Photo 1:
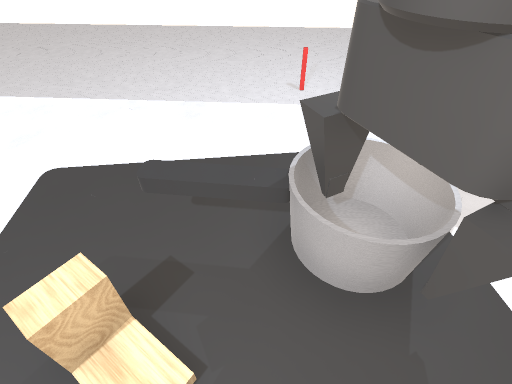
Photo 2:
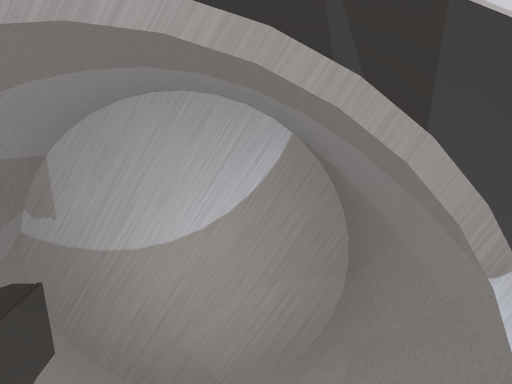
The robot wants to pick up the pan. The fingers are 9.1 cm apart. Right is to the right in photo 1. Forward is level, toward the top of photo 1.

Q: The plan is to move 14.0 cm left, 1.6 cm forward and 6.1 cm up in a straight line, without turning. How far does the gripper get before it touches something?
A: About 0.9 cm
